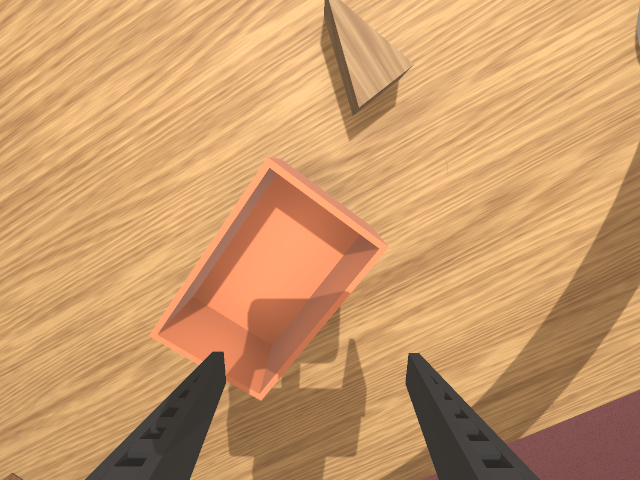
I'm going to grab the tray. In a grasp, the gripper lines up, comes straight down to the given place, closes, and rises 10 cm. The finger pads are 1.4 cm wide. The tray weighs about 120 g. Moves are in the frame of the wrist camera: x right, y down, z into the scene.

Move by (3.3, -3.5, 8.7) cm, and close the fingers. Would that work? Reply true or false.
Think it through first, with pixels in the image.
Open fingertips: (315, 259) and (416, 260)
Their height above the table: 3.1 cm
Way in: clear.
The fingers overlap it by 2.6 cm from their tips.
Width at the pads: 1.8 cm
Once gripped, the pads press on it head-on.
Weight: about 120 g
Center of mass: (272, 272), 6.2 cm horizontally from the middle of where it's gripped
The pads can hold that.
Answer: true

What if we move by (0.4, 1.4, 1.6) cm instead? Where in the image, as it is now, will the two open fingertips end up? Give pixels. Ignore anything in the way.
(245, 382) and (403, 383)

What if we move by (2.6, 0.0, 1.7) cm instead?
(295, 349) and (452, 350)
